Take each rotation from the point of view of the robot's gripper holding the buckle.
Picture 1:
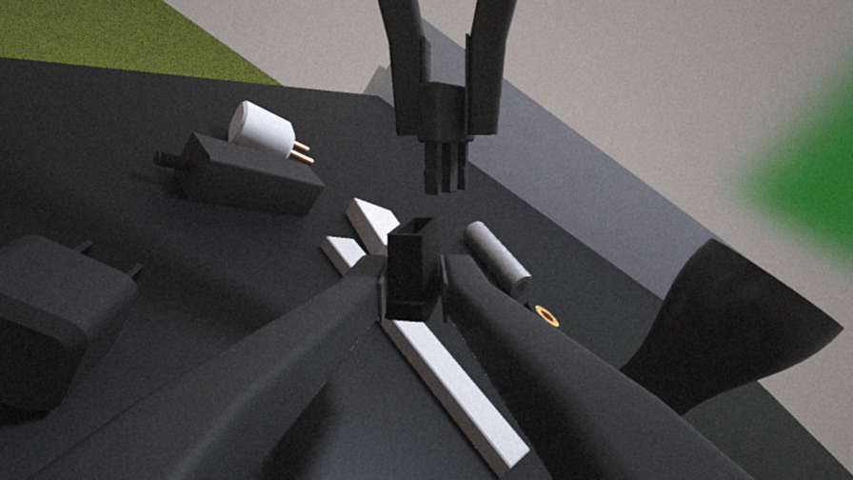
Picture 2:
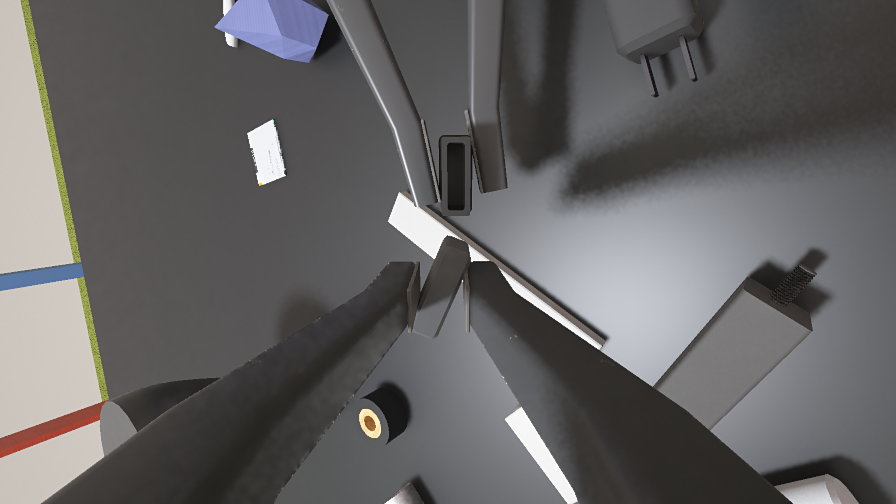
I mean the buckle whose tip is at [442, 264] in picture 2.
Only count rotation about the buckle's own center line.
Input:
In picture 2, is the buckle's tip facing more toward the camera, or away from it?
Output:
Away
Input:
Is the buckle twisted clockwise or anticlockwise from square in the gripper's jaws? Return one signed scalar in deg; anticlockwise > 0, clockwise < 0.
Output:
-23
